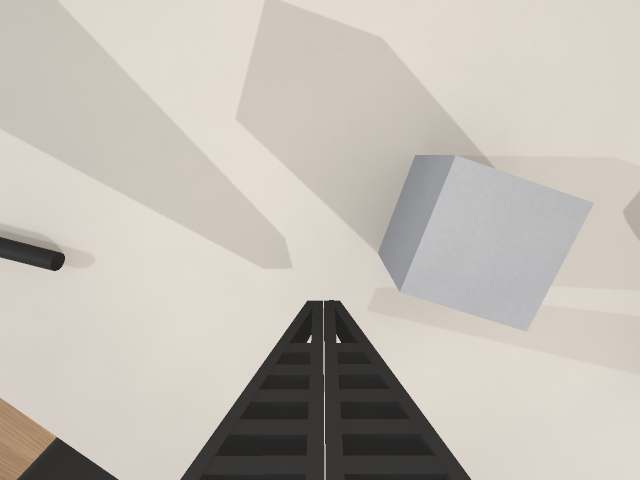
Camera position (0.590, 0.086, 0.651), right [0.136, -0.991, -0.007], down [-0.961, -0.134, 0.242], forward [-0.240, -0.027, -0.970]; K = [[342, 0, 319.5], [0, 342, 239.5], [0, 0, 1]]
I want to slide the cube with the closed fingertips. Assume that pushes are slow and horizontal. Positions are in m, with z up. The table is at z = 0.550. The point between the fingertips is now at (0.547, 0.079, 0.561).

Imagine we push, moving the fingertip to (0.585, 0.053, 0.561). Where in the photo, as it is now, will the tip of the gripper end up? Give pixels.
(444, 192)

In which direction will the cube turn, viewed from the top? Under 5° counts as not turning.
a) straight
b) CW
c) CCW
b
